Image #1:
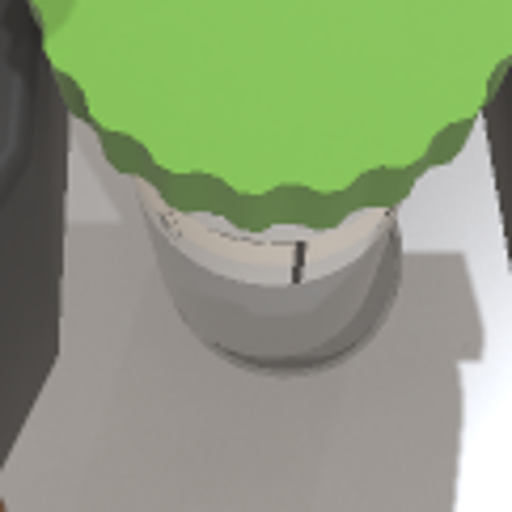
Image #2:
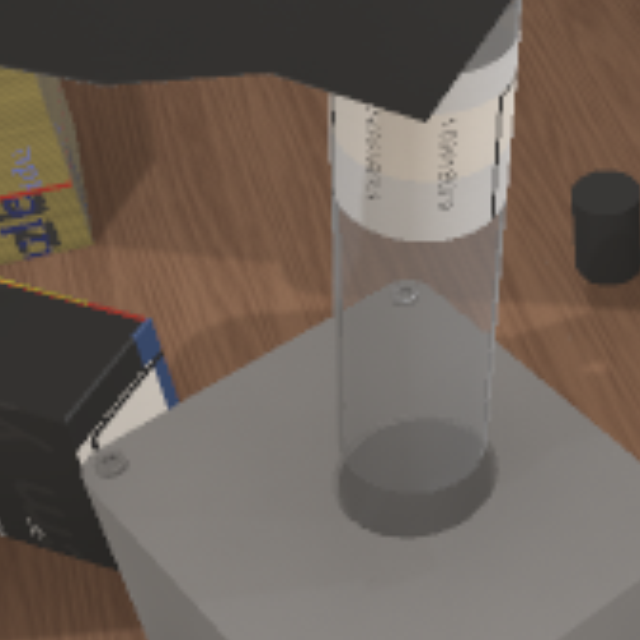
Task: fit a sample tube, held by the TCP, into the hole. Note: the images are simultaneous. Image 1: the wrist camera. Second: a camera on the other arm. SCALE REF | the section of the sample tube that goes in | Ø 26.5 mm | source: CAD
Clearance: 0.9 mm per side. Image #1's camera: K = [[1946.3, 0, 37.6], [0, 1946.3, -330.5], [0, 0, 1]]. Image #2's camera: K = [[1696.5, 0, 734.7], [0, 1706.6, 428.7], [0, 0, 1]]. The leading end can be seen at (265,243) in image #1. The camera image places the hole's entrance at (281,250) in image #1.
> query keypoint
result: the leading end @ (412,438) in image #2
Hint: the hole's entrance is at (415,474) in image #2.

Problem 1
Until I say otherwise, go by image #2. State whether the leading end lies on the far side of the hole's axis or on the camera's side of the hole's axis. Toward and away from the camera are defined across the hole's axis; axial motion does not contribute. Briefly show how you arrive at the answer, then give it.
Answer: Leading end at (412,438), hole at (415,474)
Gap along the axis ≈ 8.0 mm
Pushed straight in, it lands at (417,467)
Its miss has a component of 5.9 px away from the camera
Scale that way ≈ 4.09 px/mm
Offset = 5.9 / 4.09 = 1.4 mm
Answer: far side

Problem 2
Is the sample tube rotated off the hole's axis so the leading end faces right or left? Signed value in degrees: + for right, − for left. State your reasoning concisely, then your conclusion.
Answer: Leading end at (412,438)
50 mm back along its center line: (418,234)
If it were straight, that would be at (373,225)
The difference has a component of 42.1 px right
At about 6.42 px/mm, that's 42.1 / 6.42 = 6.6 mm
Its rear end leans asin(6.6 / 50) = 8° that way, so its leading end points left
Answer: -8

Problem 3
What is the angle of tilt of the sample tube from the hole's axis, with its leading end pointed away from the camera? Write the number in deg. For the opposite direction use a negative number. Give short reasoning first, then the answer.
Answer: Leading end at (412,438)
50 mm back along its center line: (418,234)
If it were straight, that would be at (373,225)
The difference has a component of 13.0 px towards the camera
At about 4.15 px/mm, that's 13.0 / 4.15 = 3.1 mm
Its rear end leans asin(3.1 / 50) = 4° that way, so its leading end points away from the camera
Answer: 4

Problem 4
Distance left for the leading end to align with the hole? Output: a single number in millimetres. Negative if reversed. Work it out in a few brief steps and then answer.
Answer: Leading end at (412,438), hole at (415,474)
Gap along the axis ≈ 8.0 mm
Pushed straight in, it lands at (417,467)
Its miss has a component of 3.2 px right
Scale that way ≈ 5.55 px/mm
Offset = 3.2 / 5.55 = 0.6 mm
Answer: 0.6

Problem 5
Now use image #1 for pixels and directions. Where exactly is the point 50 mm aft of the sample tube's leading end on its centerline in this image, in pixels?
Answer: (268,161)

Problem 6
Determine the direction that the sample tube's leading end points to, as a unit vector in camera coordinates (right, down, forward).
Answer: [0.10, 0.43, 0.90]

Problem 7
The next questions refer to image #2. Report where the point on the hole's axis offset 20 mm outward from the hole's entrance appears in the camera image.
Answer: (401,398)

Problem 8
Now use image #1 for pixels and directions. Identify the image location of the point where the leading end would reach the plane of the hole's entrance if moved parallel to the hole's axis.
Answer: (269,245)

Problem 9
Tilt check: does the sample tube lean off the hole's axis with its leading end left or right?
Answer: left
